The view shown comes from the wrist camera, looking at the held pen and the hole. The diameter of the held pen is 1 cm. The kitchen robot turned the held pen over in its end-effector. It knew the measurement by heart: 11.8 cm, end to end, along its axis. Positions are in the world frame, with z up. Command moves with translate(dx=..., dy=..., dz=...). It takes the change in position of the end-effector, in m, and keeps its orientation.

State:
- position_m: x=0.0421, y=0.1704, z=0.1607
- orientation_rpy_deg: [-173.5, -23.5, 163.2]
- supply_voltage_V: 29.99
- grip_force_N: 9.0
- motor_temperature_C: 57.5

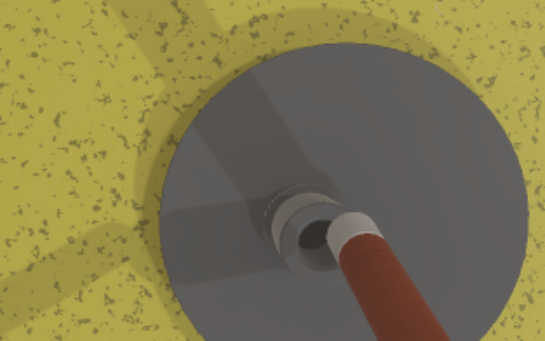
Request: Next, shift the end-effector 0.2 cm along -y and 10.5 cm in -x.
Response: translate(dx=-0.1050, dy=-0.0020, dz=0.0000)
